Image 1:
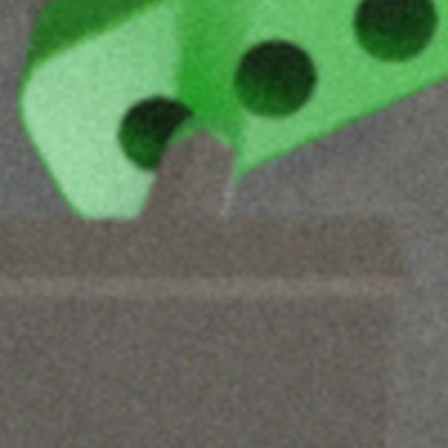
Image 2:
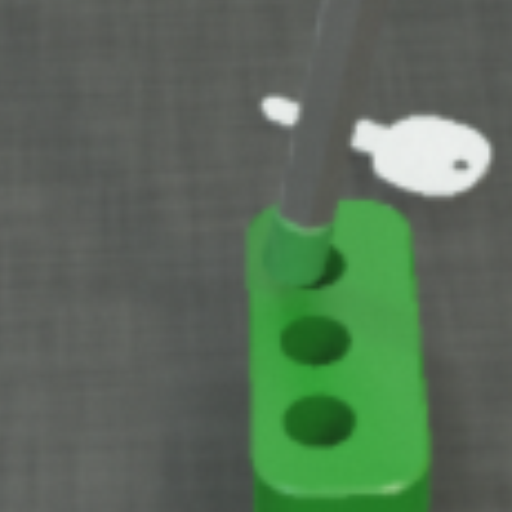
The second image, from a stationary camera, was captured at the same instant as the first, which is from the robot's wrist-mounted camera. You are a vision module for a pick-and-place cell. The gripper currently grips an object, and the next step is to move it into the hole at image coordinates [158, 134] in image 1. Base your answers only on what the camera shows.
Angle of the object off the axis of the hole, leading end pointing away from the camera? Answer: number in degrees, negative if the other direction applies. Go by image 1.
9
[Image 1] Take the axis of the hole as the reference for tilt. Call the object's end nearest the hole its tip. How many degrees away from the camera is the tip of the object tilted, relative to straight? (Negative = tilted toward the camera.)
9°
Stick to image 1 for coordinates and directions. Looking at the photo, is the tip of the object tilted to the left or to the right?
To the right.
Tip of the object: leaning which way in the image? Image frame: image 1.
Right
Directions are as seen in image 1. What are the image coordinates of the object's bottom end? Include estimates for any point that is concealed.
(207, 148)
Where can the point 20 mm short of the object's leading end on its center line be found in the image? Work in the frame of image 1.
(198, 176)
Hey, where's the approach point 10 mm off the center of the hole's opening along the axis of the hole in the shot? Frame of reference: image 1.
(159, 158)
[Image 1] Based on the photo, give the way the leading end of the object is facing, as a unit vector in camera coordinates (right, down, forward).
[0.11, -0.26, 0.96]
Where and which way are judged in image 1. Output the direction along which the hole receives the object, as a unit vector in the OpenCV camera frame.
[0.01, -0.41, 0.91]
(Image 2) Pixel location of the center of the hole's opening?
(311, 264)
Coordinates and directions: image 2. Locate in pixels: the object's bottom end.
(292, 268)
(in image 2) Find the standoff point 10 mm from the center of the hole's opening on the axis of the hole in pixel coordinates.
(311, 223)
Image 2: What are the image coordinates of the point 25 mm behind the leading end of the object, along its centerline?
(317, 159)
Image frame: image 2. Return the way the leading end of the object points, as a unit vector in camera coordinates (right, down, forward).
[-0.24, 0.67, 0.70]
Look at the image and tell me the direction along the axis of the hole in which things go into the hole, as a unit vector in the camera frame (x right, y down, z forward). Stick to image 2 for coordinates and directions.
[-0.06, 0.67, 0.74]
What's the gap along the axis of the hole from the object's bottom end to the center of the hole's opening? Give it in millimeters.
5.1 mm
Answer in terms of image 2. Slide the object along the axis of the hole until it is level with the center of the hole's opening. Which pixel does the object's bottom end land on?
(292, 289)
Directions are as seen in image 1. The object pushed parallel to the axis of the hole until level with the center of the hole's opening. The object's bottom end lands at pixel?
(206, 137)
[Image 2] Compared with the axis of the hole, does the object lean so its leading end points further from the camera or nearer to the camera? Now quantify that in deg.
1° nearer
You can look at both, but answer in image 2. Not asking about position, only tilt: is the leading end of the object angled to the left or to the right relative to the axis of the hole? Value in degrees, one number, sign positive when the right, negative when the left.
-11
